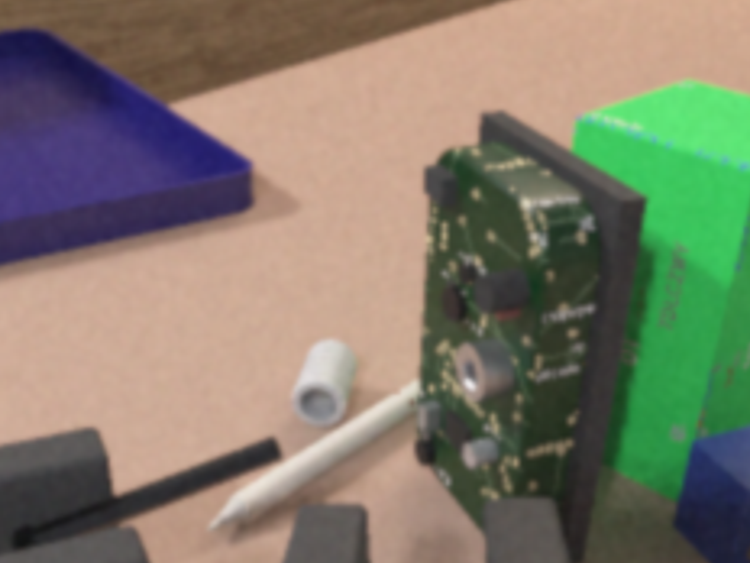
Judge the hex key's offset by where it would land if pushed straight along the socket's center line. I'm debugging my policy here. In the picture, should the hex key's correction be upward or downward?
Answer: Upward
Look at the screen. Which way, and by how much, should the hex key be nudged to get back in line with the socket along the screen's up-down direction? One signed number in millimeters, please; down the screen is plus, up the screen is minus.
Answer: -6 mm
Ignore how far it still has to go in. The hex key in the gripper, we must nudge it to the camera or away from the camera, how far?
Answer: Away from the camera, 8 mm.
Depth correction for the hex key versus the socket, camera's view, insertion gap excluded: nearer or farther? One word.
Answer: farther
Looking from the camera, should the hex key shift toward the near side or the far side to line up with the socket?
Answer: Far side
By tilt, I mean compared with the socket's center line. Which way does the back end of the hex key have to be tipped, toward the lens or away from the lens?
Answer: Toward the lens
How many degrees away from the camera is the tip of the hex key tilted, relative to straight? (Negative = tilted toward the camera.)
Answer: -5°
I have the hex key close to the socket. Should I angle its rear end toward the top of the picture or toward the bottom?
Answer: Top
